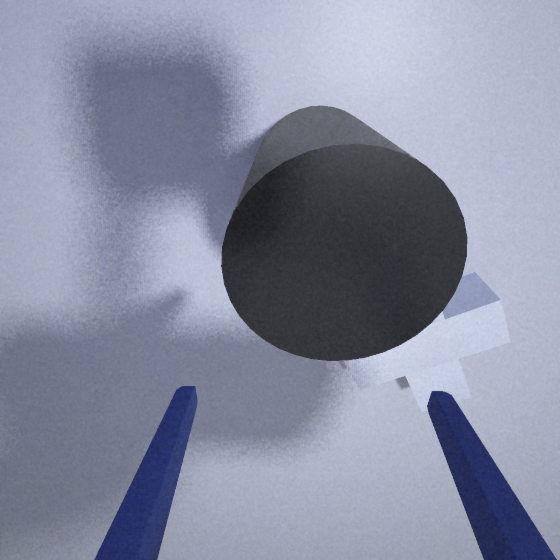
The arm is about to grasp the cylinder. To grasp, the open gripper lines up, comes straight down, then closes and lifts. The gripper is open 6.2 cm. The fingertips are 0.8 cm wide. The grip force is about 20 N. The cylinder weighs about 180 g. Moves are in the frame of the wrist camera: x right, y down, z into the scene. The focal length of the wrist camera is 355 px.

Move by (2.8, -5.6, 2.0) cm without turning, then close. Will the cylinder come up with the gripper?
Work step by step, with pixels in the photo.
Open fingertips: (297, 202) and (489, 204)
Their height above the table: 4.4 cm
Way in: a finger hits the cylinder at (284, 273).
Answer: No

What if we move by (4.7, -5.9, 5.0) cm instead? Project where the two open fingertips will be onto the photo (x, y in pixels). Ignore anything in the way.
(340, 209) and (493, 211)

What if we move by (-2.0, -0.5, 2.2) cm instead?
(152, 357) and (340, 361)
